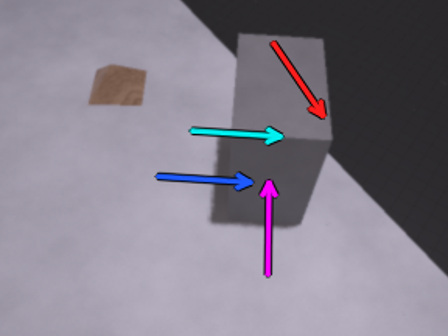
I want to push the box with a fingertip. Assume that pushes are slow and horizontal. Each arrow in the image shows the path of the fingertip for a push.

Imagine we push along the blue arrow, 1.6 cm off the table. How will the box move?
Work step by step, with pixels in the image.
The push goes from (158, 176) to (250, 182).
In the image, it goes mostly right.
The center of mass is at (271, 135). Projected to the push's height, it's at (268, 158).
The push's line passes below the center of mass.
Pushing right, below the center of mass, turns it counterclockwise.
Answer: It slides, and turns counterclockwise by about 25° (seen from above).
